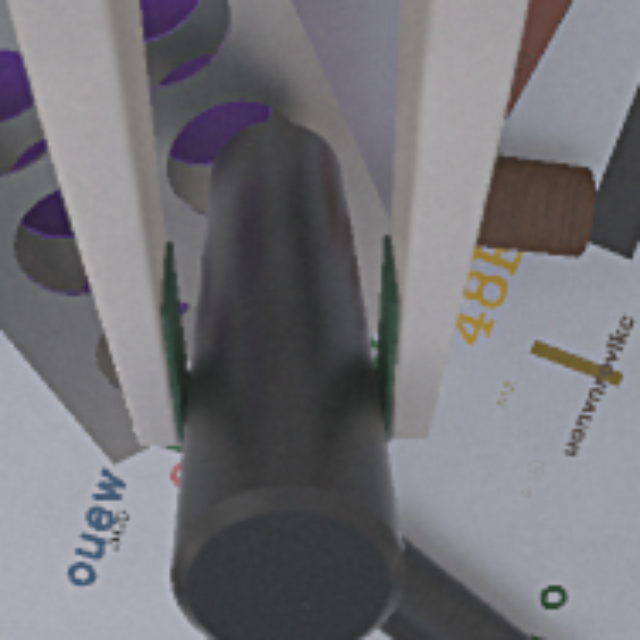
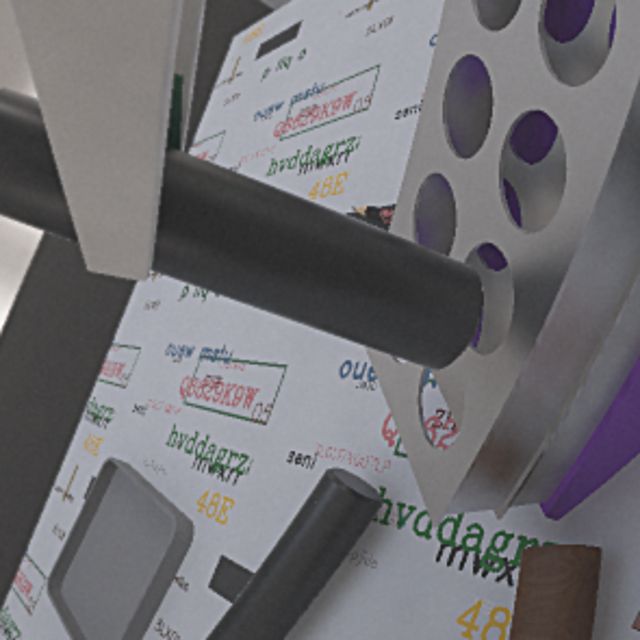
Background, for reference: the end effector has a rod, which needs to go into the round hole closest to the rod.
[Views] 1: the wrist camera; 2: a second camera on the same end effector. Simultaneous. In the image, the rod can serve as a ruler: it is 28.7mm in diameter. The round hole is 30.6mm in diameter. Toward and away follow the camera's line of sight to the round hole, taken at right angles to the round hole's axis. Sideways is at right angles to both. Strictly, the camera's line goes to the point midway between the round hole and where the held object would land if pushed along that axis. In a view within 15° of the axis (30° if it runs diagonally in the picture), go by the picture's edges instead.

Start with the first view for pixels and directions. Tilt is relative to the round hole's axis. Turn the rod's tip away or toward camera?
toward

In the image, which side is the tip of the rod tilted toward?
Right

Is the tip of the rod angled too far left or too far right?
Too far right

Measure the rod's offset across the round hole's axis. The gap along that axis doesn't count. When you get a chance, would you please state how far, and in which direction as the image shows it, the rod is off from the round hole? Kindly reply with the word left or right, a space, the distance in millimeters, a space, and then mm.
right 7 mm

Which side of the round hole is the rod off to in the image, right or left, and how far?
Right, 7 mm
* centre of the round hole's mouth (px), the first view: (234, 161)
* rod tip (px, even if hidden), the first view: (276, 180)
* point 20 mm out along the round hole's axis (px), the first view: (256, 209)
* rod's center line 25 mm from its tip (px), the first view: (277, 227)
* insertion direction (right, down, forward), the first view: [-0.25, -0.69, 0.68]
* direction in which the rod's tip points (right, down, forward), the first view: [0.00, -0.58, 0.82]
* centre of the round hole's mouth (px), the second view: (483, 298)
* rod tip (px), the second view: (455, 319)
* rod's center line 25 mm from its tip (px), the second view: (375, 288)
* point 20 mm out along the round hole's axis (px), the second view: (420, 298)
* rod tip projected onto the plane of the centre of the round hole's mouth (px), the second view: (490, 318)
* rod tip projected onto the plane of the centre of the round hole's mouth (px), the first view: (262, 154)

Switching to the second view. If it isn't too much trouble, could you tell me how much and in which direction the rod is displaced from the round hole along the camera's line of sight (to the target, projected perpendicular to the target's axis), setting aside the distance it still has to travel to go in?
4 mm toward the camera

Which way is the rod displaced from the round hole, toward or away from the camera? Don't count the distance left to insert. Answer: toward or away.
toward
